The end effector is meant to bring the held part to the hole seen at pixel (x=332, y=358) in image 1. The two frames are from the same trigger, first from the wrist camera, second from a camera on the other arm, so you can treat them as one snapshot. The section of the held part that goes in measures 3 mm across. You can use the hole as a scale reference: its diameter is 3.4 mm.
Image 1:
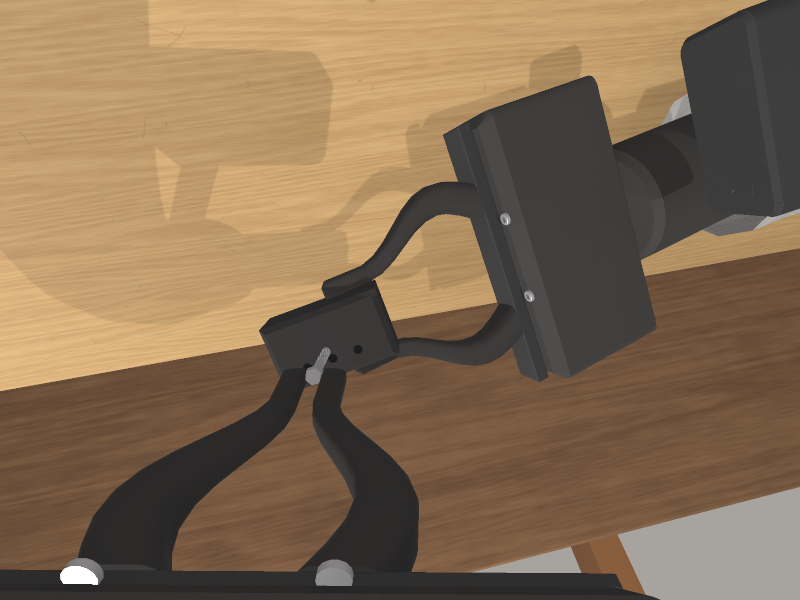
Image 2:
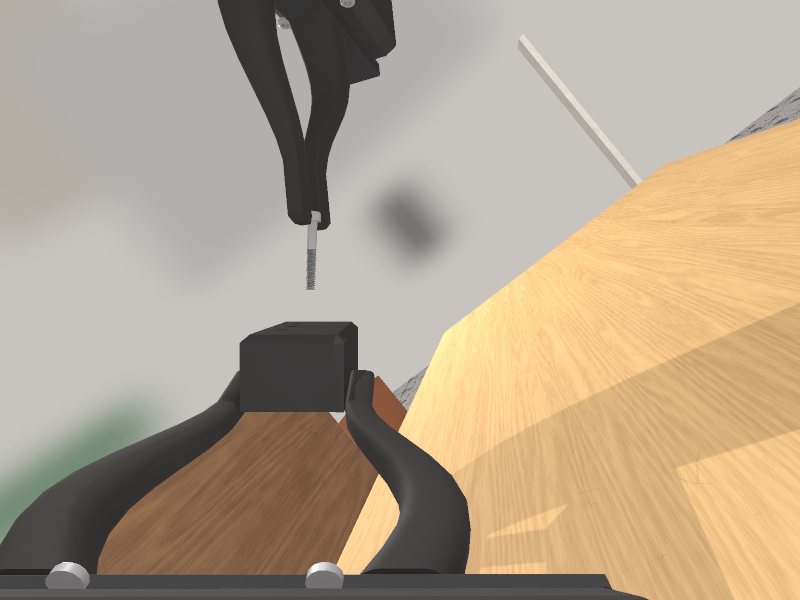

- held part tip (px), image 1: (326, 351)
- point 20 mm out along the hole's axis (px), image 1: (326, 379)
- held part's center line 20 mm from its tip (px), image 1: (315, 372)
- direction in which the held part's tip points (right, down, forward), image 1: [0.01, -0.21, 0.98]
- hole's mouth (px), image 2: (290, 326)
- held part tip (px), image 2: (310, 290)
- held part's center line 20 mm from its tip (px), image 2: (312, 223)
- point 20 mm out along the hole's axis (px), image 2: (289, 260)
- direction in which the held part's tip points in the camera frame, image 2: [-0.03, 1.00, -0.01]
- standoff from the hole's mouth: 11 mm
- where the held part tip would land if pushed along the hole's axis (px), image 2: (310, 327)
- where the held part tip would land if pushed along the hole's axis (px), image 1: (329, 341)
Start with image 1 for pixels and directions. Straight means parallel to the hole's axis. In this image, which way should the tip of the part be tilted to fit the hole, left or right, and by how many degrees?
Left, 3 degrees
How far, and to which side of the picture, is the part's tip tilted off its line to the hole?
3° to the right
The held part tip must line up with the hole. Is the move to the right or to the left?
right
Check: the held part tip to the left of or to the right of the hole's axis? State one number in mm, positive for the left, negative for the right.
3
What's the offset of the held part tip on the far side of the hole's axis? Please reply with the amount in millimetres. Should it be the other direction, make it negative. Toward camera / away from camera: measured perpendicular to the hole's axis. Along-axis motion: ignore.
-6
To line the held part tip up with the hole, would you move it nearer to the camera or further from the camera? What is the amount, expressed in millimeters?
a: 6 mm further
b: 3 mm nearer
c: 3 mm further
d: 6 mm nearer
a
